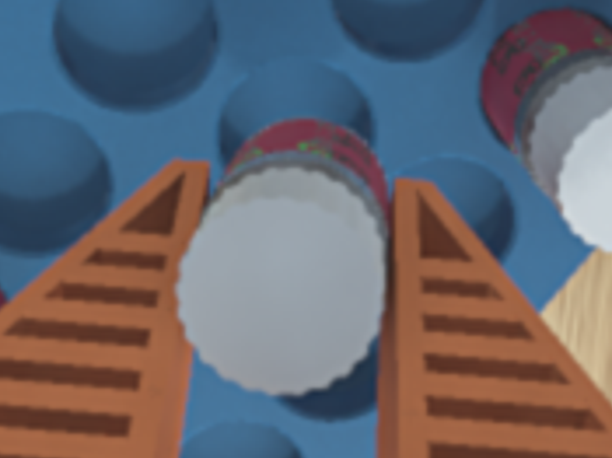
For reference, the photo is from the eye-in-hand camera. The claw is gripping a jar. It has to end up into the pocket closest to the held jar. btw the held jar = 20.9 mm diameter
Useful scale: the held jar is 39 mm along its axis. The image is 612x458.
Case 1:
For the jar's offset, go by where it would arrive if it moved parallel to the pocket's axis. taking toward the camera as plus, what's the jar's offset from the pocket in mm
-1 mm
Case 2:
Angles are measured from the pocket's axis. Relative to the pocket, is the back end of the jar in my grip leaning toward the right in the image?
No
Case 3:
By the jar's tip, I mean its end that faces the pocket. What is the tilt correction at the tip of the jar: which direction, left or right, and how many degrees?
Left, 7°
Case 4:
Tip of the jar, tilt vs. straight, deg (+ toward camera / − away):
-13°
